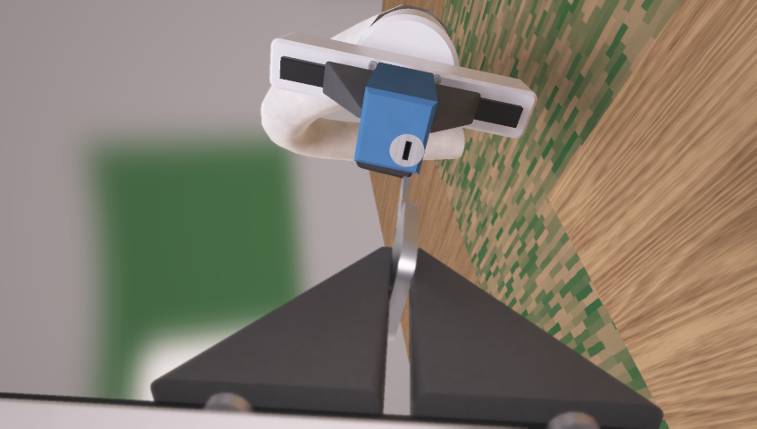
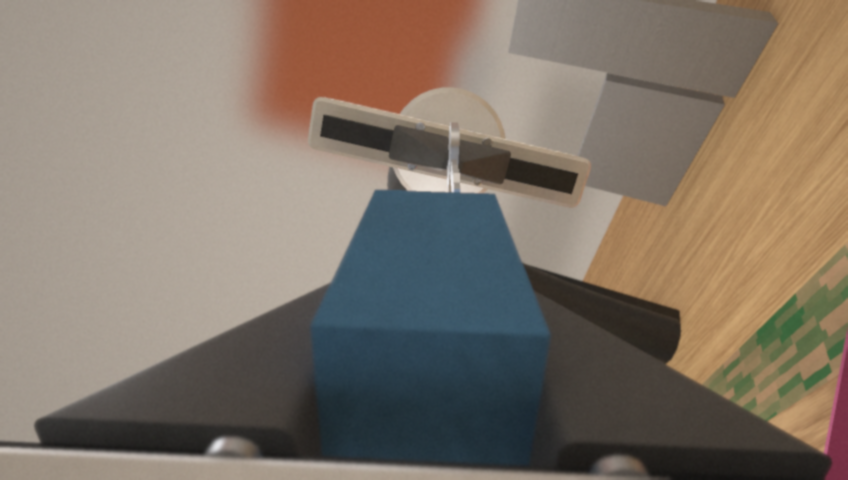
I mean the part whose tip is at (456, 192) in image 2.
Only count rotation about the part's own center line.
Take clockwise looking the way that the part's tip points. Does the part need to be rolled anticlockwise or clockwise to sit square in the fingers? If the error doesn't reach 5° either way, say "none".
Anticlockwise
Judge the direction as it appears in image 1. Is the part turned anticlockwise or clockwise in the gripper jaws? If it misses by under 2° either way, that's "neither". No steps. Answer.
Clockwise
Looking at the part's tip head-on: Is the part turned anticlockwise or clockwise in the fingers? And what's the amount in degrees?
11° anticlockwise
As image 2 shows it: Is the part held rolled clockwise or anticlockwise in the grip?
Anticlockwise
